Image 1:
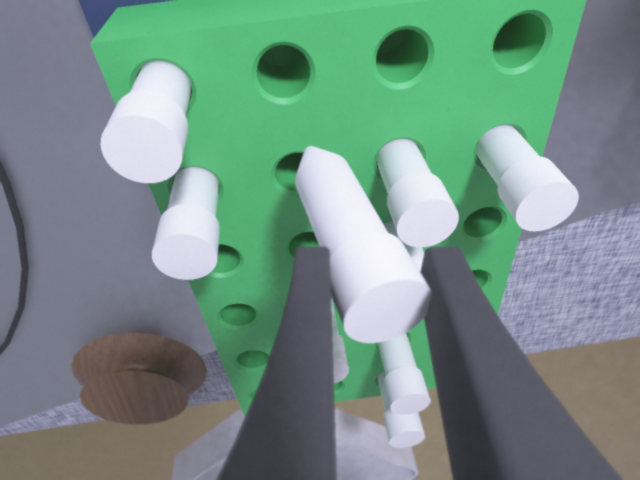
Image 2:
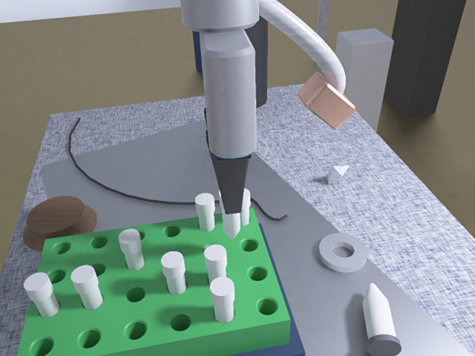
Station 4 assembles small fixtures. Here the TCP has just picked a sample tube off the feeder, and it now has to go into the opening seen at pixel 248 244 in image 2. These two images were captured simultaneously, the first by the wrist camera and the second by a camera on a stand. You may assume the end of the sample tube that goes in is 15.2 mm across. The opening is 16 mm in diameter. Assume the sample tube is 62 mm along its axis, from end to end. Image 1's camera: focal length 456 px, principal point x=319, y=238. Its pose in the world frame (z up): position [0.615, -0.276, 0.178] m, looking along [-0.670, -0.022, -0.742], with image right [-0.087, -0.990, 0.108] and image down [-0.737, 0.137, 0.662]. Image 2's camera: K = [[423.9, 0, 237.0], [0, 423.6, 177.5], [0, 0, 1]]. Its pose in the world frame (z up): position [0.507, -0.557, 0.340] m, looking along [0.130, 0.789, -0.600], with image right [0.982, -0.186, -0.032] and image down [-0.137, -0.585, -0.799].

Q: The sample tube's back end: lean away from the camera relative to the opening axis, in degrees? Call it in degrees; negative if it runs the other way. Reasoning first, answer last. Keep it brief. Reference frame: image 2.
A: If it were straight, the sample tube would be seen about 45° from end-on
It's seen about 36° from end-on
Its back end leans 45 - 36 = 9° toward the camera, so its tip points away from the camera
Answer: -9

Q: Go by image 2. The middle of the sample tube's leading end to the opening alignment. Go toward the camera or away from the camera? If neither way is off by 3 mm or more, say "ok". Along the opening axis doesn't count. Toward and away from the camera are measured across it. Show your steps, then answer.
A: Image 2: tip at x=231, y=237, opening at x=248, y=244
Image 1: tip at x=310, y=152, opening at x=284, y=74
Let g be the gap along the axis, d the offset away from image 2's camera, and s the offset to the right in image 2
s ≈ -15.7 mm
In image 2 it looks 6.7 mm out along the axis: 0.7 g + 0.72 d + 0.02 s = 6.7
In image 1 it looks 4.7 mm across the axis (right is positive): -0.99 d + 0.15 s = 4.7
Solving: g = 17.3 mm, d = -7.1 mm
Answer: Away

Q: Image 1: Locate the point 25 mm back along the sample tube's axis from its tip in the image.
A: x=334, y=202

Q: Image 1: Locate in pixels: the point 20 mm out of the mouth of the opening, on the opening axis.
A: x=287, y=104

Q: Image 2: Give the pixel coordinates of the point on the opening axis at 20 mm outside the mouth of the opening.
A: x=248, y=229

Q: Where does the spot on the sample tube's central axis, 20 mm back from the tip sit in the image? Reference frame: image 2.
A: x=231, y=224

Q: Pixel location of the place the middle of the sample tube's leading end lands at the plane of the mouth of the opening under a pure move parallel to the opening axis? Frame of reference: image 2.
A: x=232, y=250

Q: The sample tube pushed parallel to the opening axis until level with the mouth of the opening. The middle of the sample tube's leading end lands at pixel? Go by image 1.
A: x=305, y=123

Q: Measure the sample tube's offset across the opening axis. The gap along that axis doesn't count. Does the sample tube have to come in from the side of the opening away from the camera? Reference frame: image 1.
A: Yes
